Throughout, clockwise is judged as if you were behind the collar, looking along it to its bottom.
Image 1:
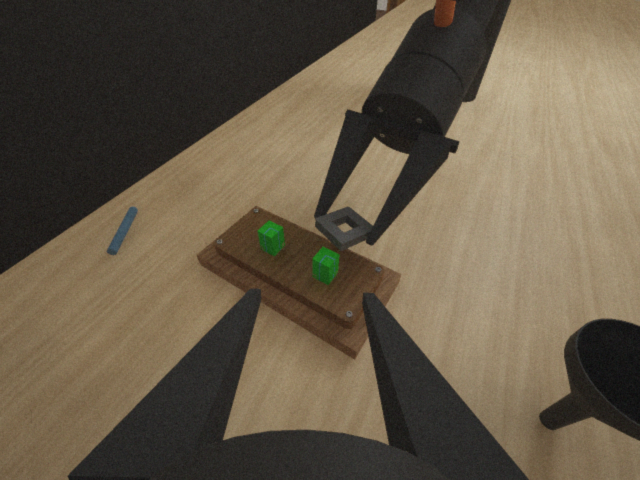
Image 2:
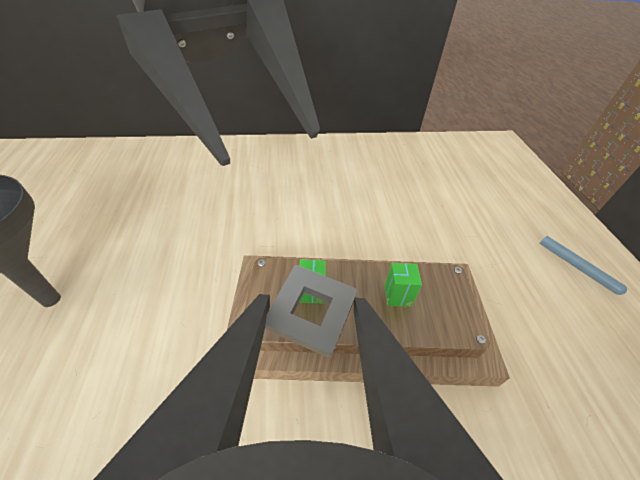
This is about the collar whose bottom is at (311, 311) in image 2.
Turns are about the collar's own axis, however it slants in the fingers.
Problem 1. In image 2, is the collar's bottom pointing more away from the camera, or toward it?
Away
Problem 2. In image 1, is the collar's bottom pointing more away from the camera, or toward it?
Away
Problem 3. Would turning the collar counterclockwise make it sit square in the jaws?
Yes
